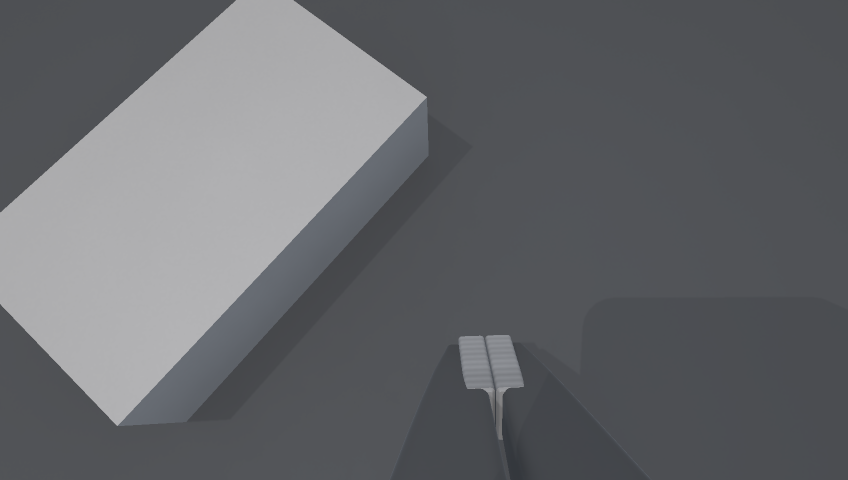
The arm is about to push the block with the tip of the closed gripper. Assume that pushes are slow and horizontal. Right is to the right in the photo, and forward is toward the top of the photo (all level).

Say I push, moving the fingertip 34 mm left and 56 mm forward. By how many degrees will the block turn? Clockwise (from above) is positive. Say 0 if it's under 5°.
-28
